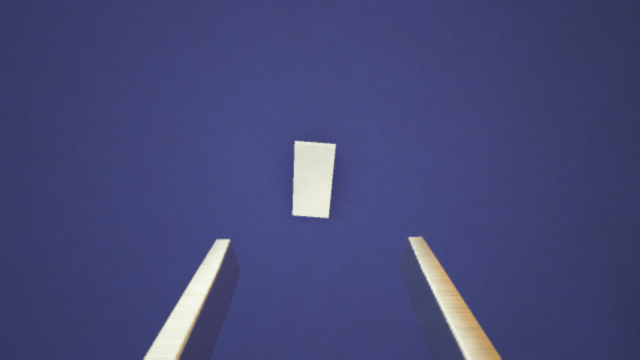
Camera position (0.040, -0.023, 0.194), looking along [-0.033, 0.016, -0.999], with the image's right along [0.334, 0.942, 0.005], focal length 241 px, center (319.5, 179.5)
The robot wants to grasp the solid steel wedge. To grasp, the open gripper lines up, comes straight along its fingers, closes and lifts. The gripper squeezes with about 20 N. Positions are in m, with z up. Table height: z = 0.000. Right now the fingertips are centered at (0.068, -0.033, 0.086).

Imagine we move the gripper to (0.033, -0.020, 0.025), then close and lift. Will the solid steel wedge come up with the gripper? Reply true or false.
false

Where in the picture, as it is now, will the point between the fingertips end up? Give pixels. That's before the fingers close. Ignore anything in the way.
(319, 178)
